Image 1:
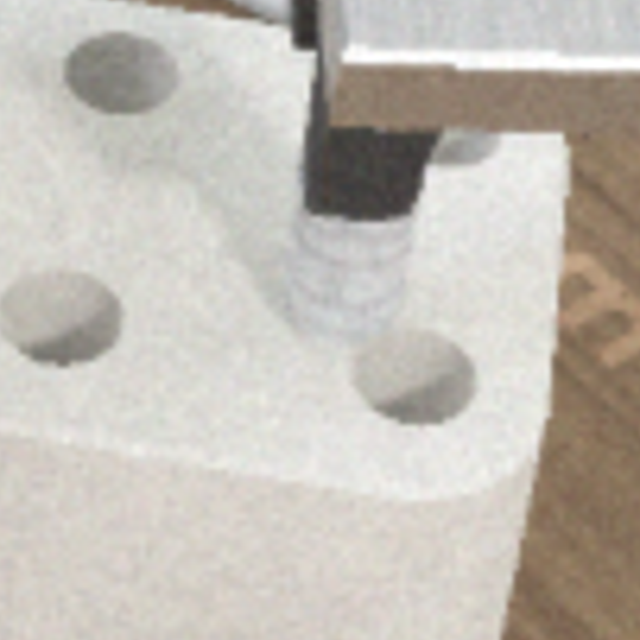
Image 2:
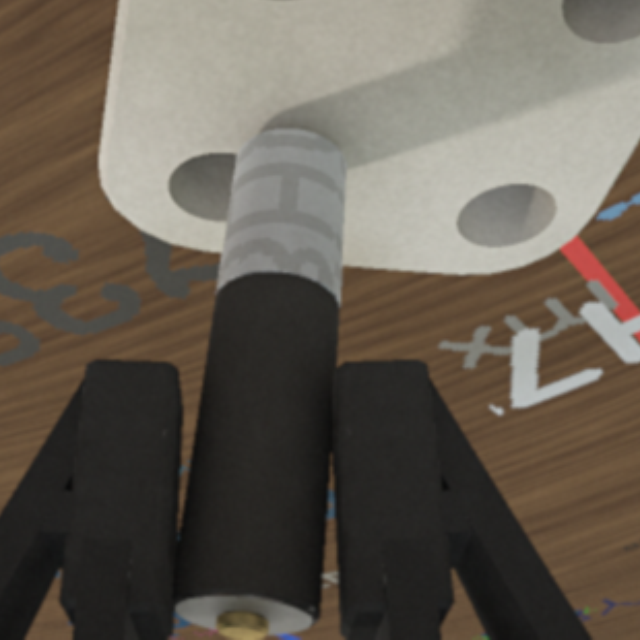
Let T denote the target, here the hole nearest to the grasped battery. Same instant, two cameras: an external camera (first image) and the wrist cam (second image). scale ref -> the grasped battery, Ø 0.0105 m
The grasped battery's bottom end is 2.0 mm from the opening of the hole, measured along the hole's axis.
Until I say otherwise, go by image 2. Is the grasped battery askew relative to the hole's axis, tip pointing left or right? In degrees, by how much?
Right, 5°

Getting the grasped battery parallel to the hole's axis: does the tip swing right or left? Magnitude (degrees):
Left, 5°

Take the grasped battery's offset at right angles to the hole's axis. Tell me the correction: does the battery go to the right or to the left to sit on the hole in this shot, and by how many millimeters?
To the left, 7 millimeters

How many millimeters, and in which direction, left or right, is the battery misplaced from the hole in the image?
7 mm, right

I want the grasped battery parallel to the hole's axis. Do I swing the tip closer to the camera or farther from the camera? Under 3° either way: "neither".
neither

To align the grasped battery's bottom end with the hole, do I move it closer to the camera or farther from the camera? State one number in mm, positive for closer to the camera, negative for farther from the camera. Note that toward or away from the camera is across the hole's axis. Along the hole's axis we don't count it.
-6

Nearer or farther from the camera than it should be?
nearer
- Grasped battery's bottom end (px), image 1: (340, 297)
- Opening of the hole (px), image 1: (414, 375)
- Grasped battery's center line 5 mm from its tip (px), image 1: (346, 260)
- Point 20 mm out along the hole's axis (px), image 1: (443, 207)
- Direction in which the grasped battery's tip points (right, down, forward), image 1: [-0.10, 0.77, 0.63]
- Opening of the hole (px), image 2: (222, 188)
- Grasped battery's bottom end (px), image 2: (291, 163)
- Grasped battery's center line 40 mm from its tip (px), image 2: (249, 566)
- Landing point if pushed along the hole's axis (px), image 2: (291, 148)
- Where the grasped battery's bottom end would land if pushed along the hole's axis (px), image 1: (338, 313)

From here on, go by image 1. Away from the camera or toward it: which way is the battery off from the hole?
away

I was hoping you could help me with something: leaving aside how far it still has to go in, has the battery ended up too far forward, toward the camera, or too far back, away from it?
back
